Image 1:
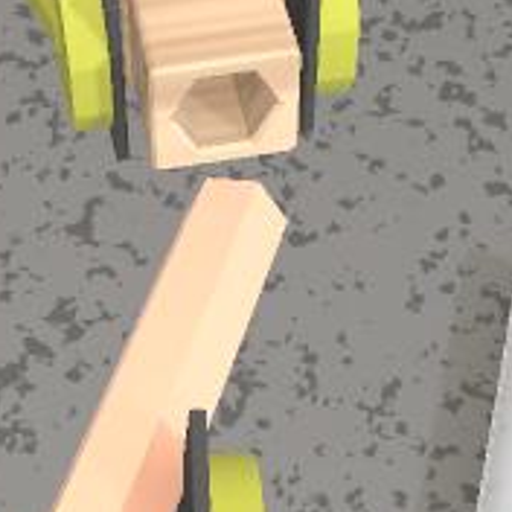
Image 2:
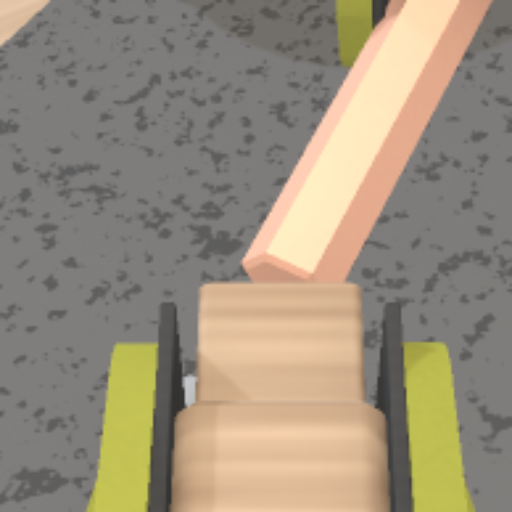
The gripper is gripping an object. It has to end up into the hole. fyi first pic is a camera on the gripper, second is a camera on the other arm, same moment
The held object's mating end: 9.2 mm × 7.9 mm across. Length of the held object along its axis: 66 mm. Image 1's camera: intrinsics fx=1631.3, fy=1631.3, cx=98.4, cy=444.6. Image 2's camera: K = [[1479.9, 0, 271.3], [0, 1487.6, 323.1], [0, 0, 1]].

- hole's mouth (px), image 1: (225, 114)
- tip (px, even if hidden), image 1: (238, 213)
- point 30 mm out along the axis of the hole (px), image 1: (300, 376)
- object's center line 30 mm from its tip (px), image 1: (137, 450)
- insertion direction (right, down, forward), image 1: [-0.15, -0.80, 0.59]
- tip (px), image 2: (283, 288)
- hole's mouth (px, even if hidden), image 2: (280, 322)
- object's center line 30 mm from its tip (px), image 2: (415, 47)
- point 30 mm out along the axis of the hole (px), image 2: (280, 72)
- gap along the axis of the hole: 7.4 mm
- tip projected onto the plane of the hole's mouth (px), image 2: (284, 355)
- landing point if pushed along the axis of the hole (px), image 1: (222, 154)
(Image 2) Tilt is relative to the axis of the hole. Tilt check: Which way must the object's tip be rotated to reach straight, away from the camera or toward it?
The tip must be rotated 9° toward the camera.
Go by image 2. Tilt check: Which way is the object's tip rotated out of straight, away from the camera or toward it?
The tip is rotated 9° away from the camera.
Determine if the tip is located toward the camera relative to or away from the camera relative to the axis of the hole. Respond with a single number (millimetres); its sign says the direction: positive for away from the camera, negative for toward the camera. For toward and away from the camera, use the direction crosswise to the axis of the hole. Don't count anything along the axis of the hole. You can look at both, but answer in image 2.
4.9
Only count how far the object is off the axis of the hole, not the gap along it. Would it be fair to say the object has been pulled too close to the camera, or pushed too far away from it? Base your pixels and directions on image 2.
pushed
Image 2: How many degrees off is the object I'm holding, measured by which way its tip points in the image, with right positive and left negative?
-26°
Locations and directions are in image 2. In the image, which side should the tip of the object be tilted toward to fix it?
Right
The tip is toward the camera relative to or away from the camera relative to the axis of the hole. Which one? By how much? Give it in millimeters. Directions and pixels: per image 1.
away, 4.7 mm
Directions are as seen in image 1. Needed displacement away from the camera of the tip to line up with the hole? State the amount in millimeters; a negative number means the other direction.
-4.7
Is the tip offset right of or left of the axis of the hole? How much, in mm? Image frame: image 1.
left, 1.3 mm
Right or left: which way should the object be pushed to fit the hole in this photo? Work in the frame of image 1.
It should be pushed to the right.
